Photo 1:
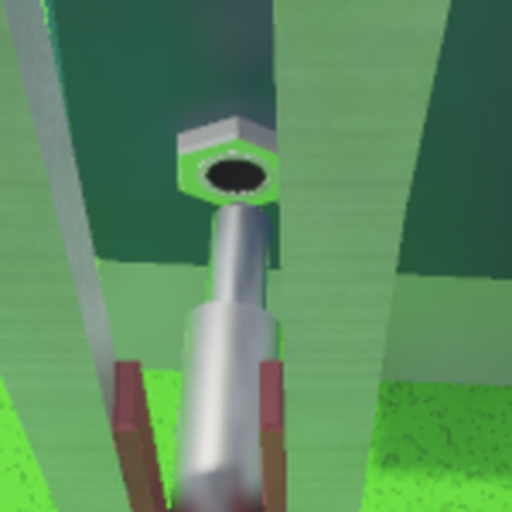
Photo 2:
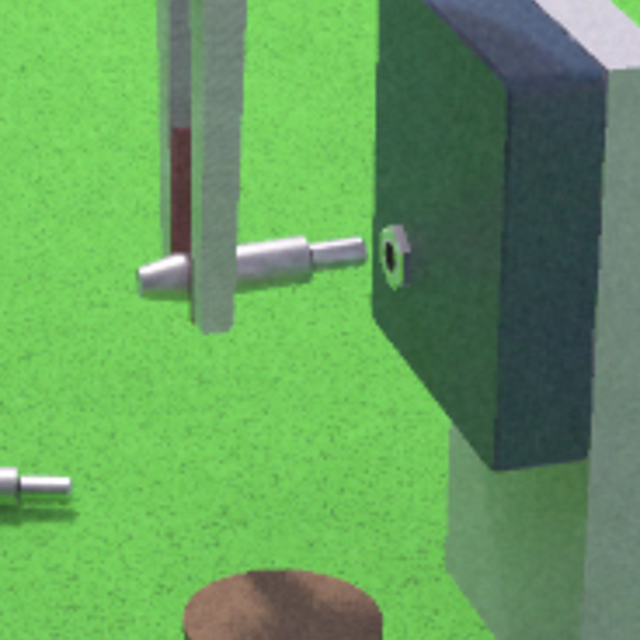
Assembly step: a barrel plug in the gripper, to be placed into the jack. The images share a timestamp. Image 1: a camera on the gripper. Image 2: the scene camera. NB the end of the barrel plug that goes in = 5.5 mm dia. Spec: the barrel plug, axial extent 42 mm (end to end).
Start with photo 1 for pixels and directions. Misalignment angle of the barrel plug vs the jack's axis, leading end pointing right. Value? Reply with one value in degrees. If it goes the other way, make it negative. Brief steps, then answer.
Leading end at (243, 212)
20 mm back along its center line: (226, 417)
If it were straight, that would be at (236, 413)
The difference has a component of 9.9 px left
At about 11.14 px/mm, that's 9.9 / 11.14 = 0.9 mm
Its tail end leans asin(0.9 / 20) = 3° that way, so its leading end points right
Answer: 3

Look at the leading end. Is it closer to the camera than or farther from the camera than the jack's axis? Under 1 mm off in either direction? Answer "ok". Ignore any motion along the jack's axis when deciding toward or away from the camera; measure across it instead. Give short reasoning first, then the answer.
Photo 1: leading end at (243, 212), jack at (236, 176)
Photo 2: leading end at (364, 250), jack at (390, 257)
Let g be the gap along the axis, d the offset away from photo 1's camera, and s the offset to the right in photo 1
s ≈ 0.7 mm
In photo 1 it looks 3.1 mm out along the axis: 0.84 g + 0.54 d = 3.1
In photo 2 it looks -1.7 mm across the axis (down is positive): 0.89 d + 0.45 s = -1.7
Solving: g = 5.1 mm, d = -2.3 mm
Answer: closer

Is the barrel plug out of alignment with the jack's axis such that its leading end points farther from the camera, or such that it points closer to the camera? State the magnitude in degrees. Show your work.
If it were straight, the barrel plug would be seen about 58° from end-on
It's seen about 61° from end-on
Its tail end leans 61 - 58 = 3° farther from the camera, so its leading end points closer to the camera
Answer: closer, 3°

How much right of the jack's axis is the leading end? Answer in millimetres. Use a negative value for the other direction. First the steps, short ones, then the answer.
Leading end at (243, 212), jack at (236, 176)
Gap along the axis ≈ 5.2 mm
Pushed straight in, it lands at (244, 162)
Its miss has a component of 7.9 px right
Scale that way ≈ 10.72 px/mm
Offset = 7.9 / 10.72 = 0.7 mm
Answer: 0.7
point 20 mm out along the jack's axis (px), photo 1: (229, 371)
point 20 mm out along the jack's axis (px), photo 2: (284, 270)
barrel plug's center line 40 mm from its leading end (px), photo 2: (148, 282)
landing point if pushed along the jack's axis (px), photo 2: (392, 247)

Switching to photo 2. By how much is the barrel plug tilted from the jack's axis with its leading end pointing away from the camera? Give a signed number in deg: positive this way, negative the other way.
-4

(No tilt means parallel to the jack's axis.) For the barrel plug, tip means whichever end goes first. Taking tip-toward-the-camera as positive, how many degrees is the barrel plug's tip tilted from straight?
4 degrees
